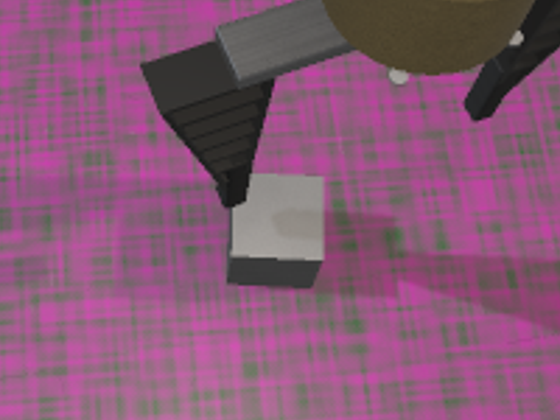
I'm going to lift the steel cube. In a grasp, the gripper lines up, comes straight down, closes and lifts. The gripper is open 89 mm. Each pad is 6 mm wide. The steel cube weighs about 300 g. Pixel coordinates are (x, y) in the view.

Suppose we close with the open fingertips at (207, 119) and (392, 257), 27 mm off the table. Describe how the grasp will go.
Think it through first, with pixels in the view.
Way in: clear.
The fingers overlap it by 6 mm from their tips.
They meet a corner or a slope.
That's too steep for friction to hold.
Answer: It slips out as the fingers close.
